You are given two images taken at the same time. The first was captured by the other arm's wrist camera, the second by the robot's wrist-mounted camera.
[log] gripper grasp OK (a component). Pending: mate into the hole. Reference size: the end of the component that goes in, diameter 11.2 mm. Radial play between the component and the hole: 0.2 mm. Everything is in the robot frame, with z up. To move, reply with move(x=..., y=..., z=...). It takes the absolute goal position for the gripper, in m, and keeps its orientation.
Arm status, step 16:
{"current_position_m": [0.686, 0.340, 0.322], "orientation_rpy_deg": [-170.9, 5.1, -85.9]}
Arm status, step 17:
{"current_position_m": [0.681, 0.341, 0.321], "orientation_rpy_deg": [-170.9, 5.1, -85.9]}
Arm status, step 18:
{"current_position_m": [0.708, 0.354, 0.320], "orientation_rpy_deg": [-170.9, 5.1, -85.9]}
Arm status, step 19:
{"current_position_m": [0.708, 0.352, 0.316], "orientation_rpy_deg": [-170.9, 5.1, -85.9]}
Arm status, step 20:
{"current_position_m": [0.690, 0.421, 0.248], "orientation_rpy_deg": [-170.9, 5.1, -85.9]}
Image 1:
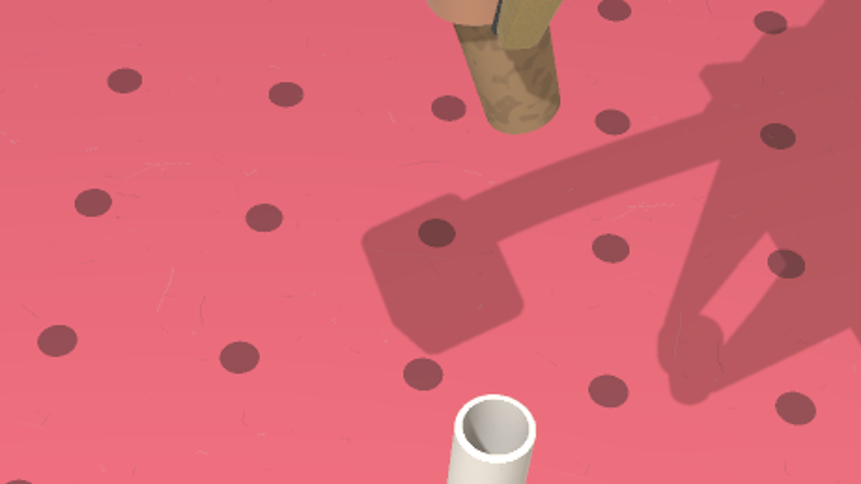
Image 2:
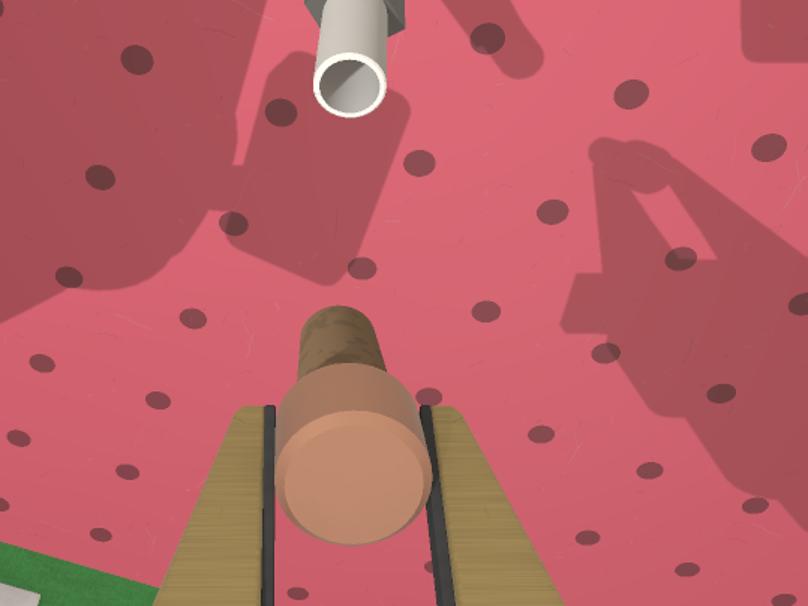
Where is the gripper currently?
[0.690, 0.421, 0.248]
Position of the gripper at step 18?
[0.708, 0.354, 0.320]
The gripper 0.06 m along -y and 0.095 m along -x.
move(x=0.595, y=0.361, z=0.248)
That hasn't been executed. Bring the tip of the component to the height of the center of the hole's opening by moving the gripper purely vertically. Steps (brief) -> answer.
Now at [0.690, 0.421, 0.248]
Move by [0.000, 0.000, -0.074]
x: 0.690 + 0.000 = 0.690
y: 0.421 + 0.000 = 0.421
z: 0.248 - 0.074 = 0.174
Answer: move(x=0.690, y=0.421, z=0.174)
